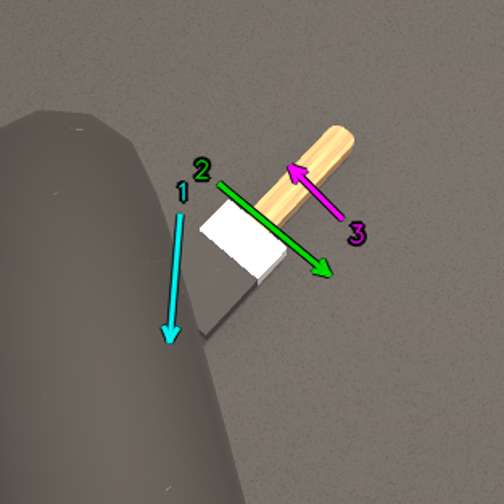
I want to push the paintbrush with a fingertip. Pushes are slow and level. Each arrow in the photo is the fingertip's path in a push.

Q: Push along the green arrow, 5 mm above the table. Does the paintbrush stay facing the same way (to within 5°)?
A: No
